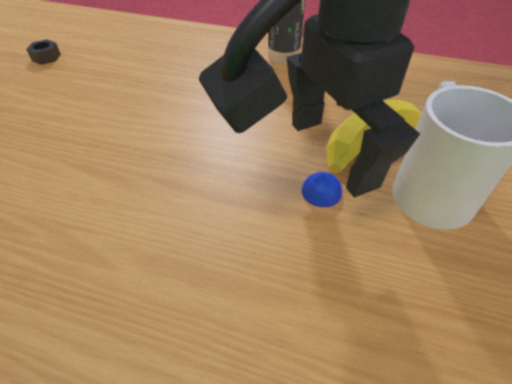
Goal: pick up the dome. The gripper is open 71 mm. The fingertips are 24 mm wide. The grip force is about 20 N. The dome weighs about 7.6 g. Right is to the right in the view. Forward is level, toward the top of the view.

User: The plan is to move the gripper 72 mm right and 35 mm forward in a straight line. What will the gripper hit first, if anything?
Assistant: The mug
